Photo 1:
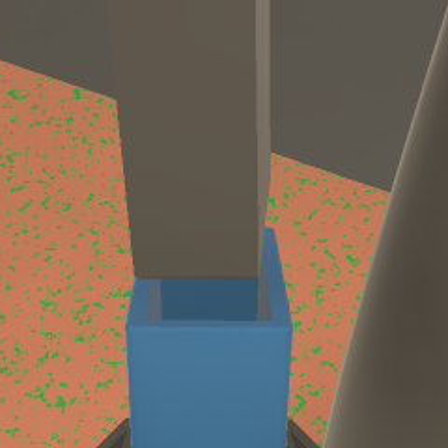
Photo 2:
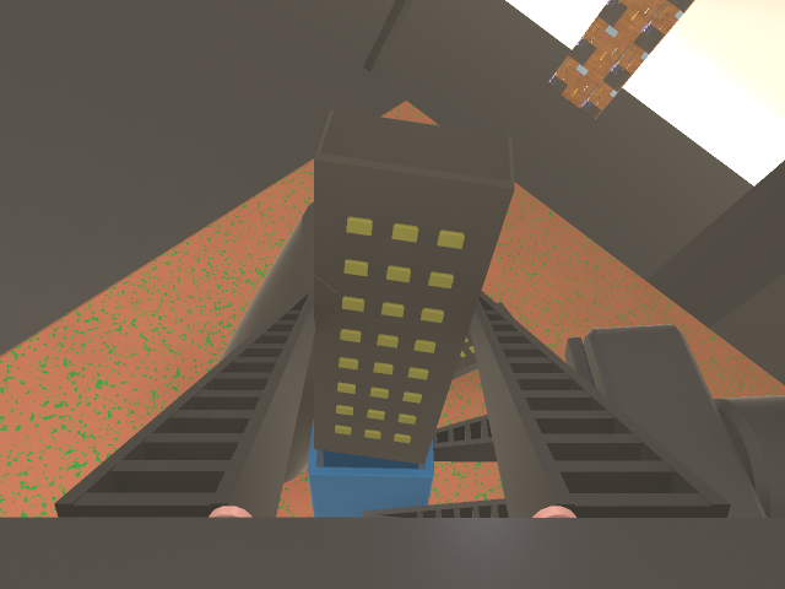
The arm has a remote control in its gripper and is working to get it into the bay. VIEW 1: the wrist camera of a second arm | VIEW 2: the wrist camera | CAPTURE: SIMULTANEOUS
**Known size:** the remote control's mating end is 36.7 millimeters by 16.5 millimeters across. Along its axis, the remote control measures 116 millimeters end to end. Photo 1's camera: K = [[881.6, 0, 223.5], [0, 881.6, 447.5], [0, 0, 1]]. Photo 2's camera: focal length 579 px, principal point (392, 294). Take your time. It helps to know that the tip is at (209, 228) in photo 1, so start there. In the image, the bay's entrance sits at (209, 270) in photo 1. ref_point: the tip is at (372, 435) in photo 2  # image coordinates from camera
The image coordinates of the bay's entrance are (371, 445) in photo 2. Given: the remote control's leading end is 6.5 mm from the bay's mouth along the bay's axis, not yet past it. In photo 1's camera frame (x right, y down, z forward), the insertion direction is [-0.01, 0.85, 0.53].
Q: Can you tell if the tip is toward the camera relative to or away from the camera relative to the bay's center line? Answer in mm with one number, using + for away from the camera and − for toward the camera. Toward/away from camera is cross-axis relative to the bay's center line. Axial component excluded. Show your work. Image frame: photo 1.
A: Photo 1: tip at (209, 228), bay at (209, 270)
Photo 2: tip at (372, 435), bay at (371, 445)
Let g be the gap along the axis, d the offset away from photo 1's camera, and s the offset to the right in photo 1
s ≈ 0.0 mm
In photo 1 it looks 6.0 mm out along the axis: 0.93 g + 0.36 d = 6.0
In photo 2 it looks 0.0 mm across the axis (right is positive): -1.0 d = 0.0
Solving: g = 6.5 mm, d = 0.0 mm
Answer: 0.0
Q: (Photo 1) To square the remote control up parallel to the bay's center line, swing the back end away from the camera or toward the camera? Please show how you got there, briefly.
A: If it were straight, the remote control would be seen about 72° from end-on
It's seen about 68° from end-on
Its back end leans 72 - 68 = 4° toward the camera, so its tip points away from the camera
Answer: away
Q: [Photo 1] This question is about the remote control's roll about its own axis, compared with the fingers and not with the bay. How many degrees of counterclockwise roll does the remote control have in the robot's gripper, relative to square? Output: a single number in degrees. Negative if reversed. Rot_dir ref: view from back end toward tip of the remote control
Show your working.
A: Across its tip, its midline runs from (160, 228) to (259, 228)
Square in the fingers, that would run from (160, 230) to (259, 226)
So it's rolled about 6° clockwise
Answer: -6
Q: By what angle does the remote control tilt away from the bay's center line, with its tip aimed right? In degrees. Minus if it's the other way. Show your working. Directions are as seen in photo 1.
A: Tip at (209, 228)
20 mm back along its center line: (203, 87)
If it were straight, that would be at (210, 85)
The difference has a component of 7.2 px left
At about 7.37 px/mm, that's 7.2 / 7.37 = 1.0 mm
Its back end leans asin(1.0 / 20) = 3° that way, so its tip points right
Answer: 3
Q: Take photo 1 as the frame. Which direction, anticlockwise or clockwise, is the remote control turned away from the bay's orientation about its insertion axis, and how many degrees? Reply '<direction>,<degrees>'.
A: clockwise,6
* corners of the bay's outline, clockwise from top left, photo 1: (159, 229), (260, 230), (273, 320), (145, 320)
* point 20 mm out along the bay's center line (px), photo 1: (210, 134)
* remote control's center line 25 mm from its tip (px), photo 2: (378, 396)
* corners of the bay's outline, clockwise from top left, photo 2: (320, 422), (424, 424), (426, 469), (315, 467)
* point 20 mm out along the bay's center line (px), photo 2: (372, 413)
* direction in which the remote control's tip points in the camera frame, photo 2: [-0.10, 0.66, 0.75]
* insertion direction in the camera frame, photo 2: [-0.04, 0.70, 0.72]
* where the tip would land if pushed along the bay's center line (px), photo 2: (371, 445)
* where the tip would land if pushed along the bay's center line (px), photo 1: (209, 270)
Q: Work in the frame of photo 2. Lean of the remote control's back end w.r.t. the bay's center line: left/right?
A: right
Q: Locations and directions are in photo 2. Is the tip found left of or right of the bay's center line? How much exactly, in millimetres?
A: 0.0 mm
